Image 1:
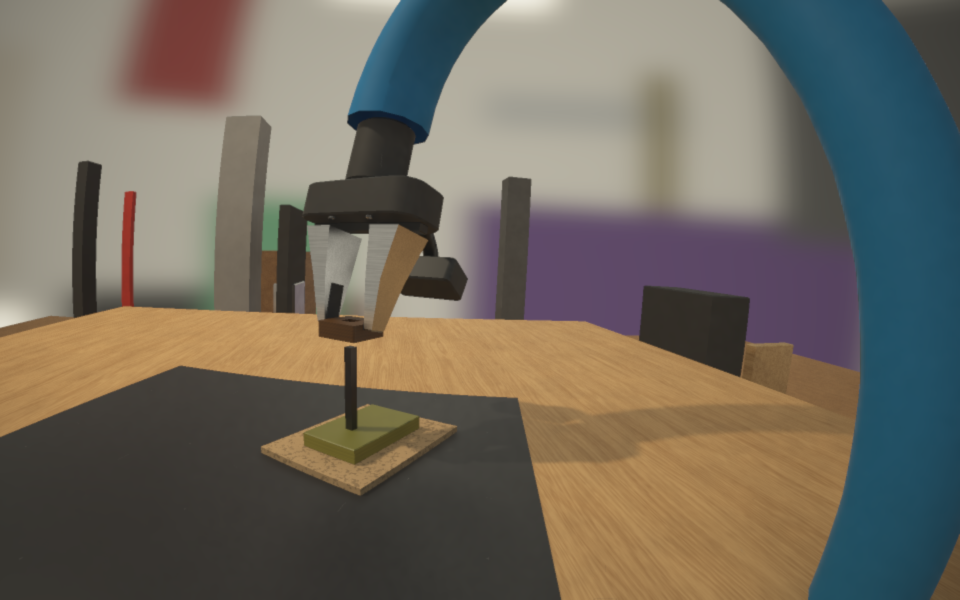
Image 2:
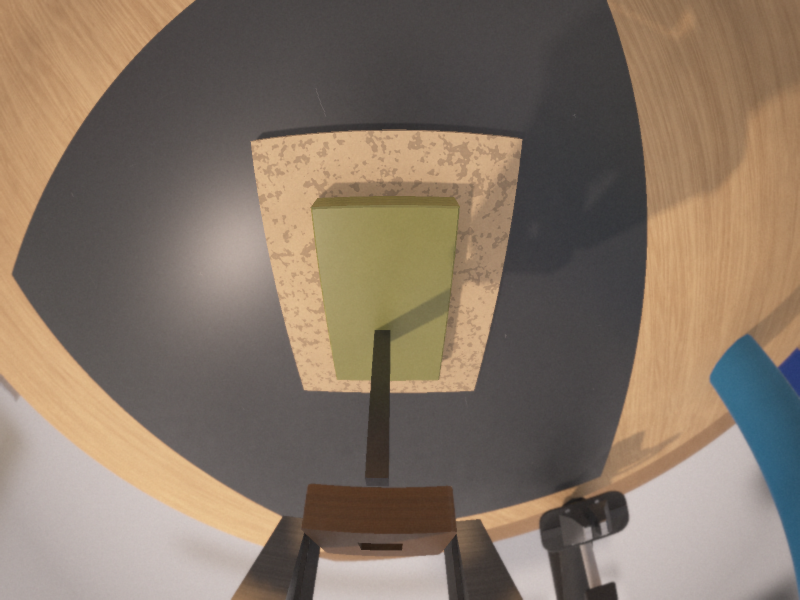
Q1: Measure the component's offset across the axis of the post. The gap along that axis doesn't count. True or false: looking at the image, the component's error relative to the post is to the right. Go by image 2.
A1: True
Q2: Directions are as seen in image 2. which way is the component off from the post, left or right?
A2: right
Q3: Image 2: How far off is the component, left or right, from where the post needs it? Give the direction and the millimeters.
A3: 1 mm right
